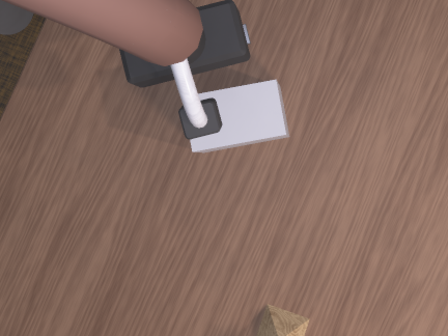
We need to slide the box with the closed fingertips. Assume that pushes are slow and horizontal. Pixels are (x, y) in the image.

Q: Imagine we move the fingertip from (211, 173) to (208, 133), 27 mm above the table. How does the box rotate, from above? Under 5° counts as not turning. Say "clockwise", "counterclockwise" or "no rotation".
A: clockwise
